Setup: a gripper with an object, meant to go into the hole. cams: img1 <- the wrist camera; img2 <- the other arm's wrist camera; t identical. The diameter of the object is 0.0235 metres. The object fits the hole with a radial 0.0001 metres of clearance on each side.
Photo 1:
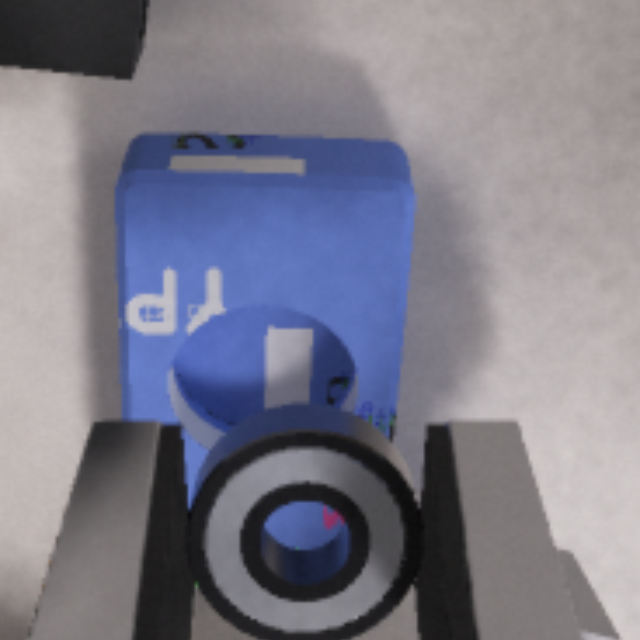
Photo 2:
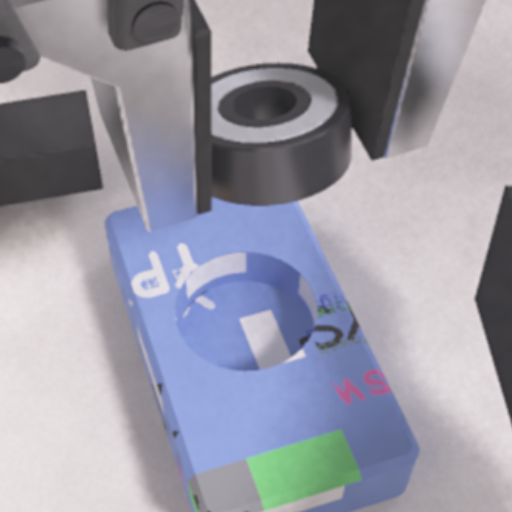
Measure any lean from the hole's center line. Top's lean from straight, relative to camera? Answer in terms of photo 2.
14° away from the camera.

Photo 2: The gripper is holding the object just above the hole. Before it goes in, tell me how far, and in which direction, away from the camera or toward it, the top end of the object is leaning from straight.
14 degrees, away from the camera

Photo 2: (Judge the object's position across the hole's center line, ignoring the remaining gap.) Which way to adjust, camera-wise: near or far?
Near.

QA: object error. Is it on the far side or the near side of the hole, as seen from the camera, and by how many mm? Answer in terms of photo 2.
Far side, 5.6 mm

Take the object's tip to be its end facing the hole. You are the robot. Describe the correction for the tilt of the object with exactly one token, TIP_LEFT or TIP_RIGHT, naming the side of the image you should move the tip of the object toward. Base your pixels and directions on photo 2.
TIP_LEFT

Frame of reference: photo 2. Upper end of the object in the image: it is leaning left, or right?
left
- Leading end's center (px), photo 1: (303, 510)
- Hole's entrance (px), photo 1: (263, 388)
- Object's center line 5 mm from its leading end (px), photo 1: (304, 528)
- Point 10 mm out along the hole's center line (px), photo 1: (261, 432)
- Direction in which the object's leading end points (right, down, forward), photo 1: [0.01, -0.39, 0.92]
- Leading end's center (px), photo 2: (268, 157)
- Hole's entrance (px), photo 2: (245, 308)
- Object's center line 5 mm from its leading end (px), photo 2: (266, 127)
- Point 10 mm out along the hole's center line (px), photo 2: (246, 274)
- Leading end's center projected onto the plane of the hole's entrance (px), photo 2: (264, 281)
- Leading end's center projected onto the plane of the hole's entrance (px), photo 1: (302, 361)

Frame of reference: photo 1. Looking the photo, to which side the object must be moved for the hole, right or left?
Left

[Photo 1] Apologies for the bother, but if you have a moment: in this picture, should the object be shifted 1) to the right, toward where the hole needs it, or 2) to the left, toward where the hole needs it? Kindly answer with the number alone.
2
